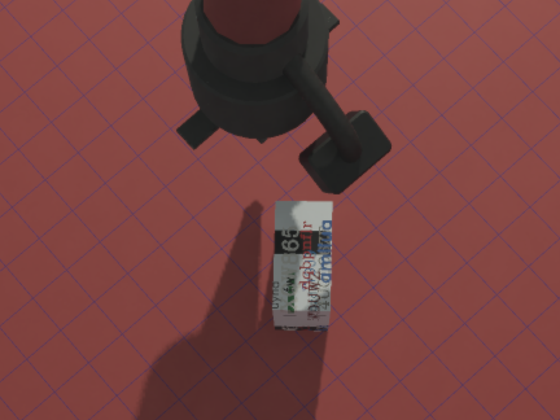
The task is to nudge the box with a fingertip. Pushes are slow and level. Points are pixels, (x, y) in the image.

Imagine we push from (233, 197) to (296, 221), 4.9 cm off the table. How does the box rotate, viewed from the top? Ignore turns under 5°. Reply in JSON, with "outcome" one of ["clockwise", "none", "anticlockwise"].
{"outcome": "clockwise"}
